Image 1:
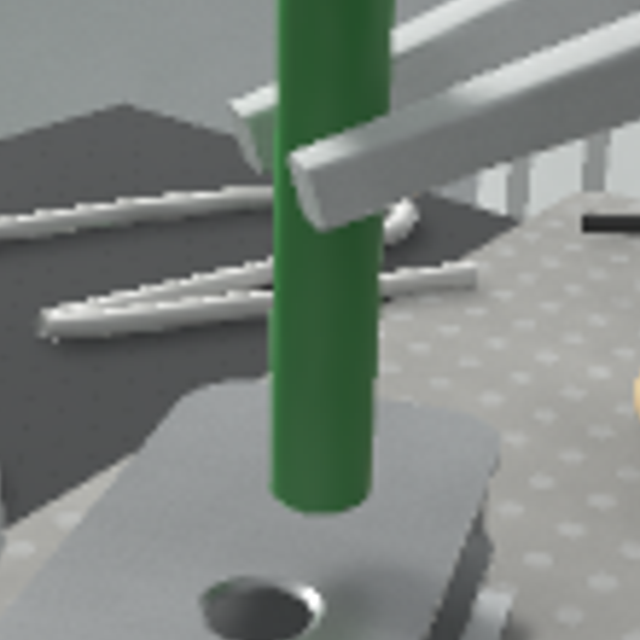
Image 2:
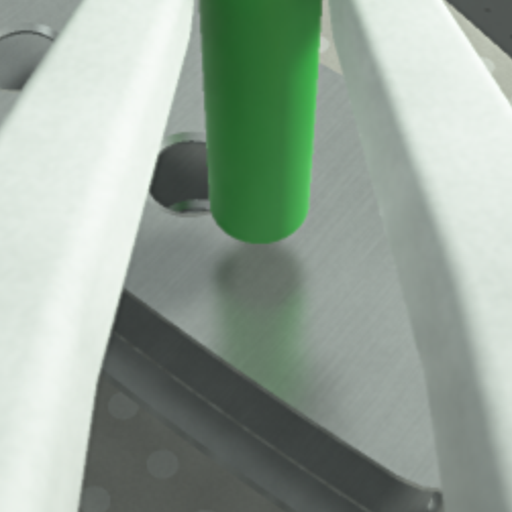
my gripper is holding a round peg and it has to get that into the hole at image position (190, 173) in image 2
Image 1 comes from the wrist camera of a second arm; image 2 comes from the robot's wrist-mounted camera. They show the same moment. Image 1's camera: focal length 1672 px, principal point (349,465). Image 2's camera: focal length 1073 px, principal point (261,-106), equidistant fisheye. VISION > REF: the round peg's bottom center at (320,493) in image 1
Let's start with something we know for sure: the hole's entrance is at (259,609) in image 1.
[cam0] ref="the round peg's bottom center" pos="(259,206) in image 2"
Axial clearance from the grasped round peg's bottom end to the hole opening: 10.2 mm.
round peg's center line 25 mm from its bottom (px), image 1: (325,341)
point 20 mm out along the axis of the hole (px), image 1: (259,489)
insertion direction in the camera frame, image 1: [-0.02, 0.88, 0.48]
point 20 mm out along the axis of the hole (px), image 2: (184,98)
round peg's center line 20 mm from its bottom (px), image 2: (259,128)
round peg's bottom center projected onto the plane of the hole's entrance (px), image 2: (259,241)
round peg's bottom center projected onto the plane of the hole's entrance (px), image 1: (318,551)
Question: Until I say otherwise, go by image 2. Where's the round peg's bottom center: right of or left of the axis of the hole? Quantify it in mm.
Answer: 11 mm right
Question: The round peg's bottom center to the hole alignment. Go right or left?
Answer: left
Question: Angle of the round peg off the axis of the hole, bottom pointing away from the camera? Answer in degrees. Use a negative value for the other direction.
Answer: 1
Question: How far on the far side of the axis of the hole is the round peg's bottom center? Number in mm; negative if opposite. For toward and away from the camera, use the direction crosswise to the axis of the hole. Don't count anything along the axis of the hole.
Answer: -15
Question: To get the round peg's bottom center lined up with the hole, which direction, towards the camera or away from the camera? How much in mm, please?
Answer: 15 mm away
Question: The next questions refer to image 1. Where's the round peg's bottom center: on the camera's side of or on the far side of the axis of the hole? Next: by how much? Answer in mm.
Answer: 16 mm to the far side
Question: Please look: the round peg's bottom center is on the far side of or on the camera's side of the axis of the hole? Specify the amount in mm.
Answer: 16 mm to the far side
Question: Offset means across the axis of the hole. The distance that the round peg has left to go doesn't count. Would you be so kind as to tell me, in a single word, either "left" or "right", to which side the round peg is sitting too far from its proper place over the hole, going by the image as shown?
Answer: right
